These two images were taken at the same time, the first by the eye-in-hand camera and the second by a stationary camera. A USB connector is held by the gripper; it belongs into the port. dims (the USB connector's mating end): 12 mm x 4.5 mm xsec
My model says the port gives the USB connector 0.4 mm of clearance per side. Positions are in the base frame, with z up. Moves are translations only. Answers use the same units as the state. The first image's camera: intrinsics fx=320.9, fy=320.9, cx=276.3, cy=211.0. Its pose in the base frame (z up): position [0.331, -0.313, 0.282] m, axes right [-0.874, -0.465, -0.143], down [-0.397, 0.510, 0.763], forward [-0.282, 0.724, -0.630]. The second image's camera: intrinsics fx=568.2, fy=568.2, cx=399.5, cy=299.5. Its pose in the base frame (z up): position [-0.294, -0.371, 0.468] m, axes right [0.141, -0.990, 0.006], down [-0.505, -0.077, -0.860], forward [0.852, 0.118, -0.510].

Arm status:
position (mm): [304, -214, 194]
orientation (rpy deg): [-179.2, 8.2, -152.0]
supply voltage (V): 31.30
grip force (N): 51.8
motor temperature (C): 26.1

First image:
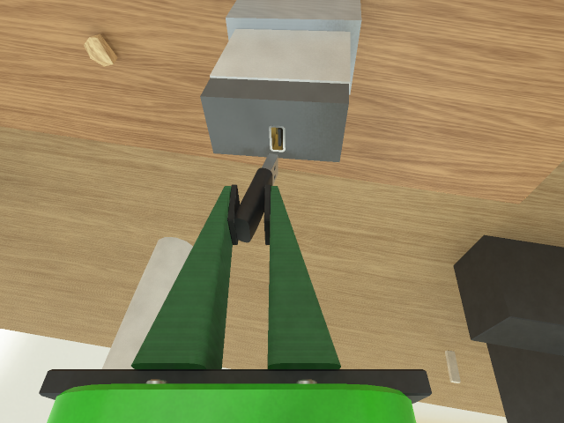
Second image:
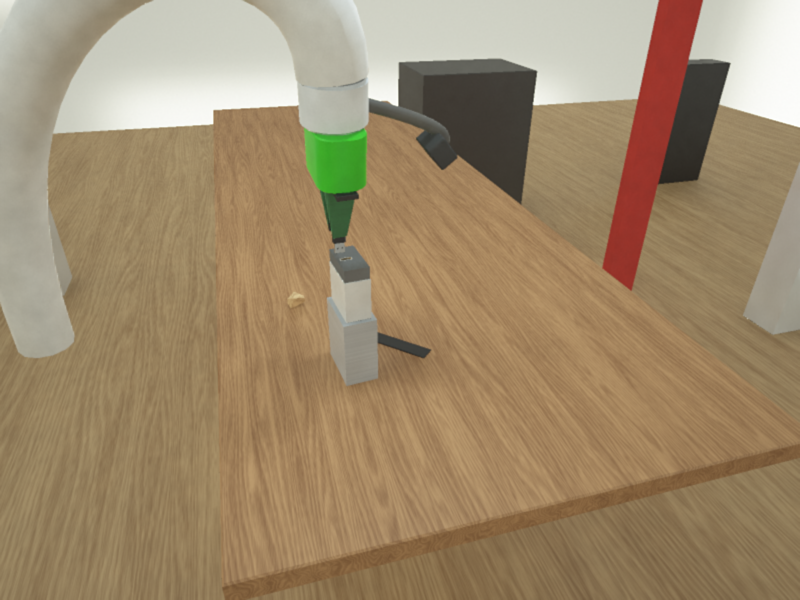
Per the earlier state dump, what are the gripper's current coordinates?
[304, -214, 194]
